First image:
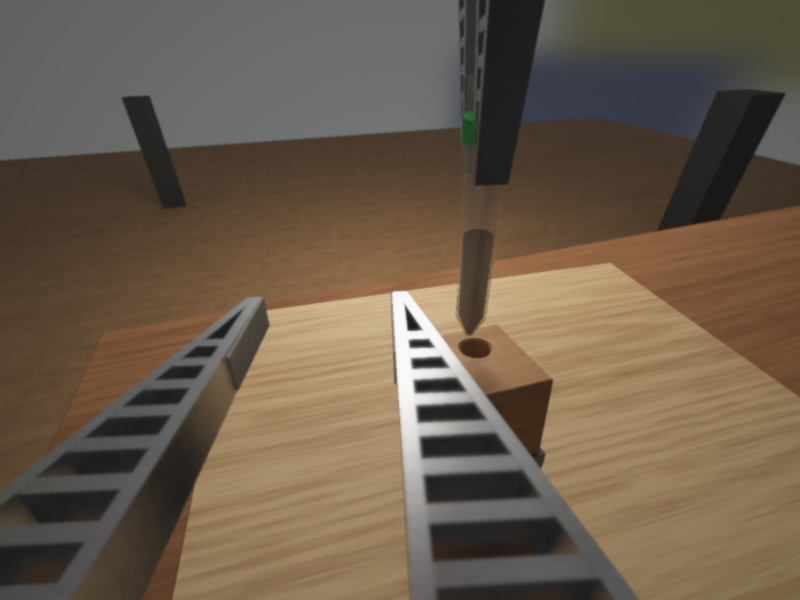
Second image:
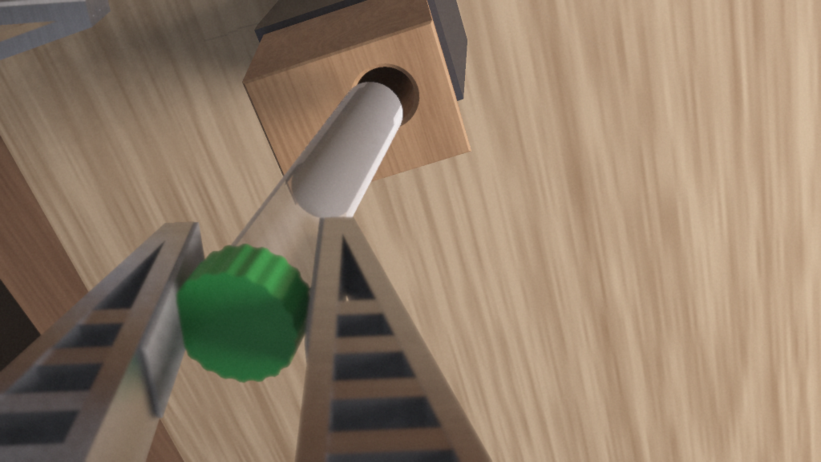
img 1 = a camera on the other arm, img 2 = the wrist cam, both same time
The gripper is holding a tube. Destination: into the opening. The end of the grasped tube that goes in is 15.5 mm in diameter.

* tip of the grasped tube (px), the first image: [468, 333]
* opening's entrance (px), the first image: [475, 347]
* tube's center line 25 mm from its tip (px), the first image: [472, 298]
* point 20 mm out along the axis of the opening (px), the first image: [477, 316]
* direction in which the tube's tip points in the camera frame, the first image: [0.05, 0.76, 0.65]
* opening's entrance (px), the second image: [384, 97]
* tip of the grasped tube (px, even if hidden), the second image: [383, 94]
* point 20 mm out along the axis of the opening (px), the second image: [386, 123]
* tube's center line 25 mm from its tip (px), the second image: [362, 127]
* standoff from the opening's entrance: 9.5 mm
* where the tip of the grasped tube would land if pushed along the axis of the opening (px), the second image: [382, 83]
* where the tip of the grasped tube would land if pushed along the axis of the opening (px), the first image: [468, 348]
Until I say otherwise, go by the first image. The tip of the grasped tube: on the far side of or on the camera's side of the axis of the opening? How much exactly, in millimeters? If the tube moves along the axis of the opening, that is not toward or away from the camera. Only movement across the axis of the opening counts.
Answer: 1.3 mm to the camera's side
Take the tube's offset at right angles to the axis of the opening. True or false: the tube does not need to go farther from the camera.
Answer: False
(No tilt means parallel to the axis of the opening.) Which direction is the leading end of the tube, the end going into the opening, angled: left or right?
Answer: left
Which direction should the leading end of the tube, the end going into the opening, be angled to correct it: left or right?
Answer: right
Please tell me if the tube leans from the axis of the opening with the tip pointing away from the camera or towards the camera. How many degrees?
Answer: 12° away
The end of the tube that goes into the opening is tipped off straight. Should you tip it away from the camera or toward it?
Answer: toward
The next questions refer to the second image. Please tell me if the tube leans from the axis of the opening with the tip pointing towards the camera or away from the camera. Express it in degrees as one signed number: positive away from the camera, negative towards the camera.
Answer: +1
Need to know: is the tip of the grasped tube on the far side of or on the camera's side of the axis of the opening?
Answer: camera's side
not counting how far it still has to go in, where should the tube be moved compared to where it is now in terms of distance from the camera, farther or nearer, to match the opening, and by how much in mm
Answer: farther, 4.1 mm
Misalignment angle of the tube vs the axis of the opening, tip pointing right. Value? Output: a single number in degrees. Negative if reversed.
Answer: +12
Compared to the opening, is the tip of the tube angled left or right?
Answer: Right.
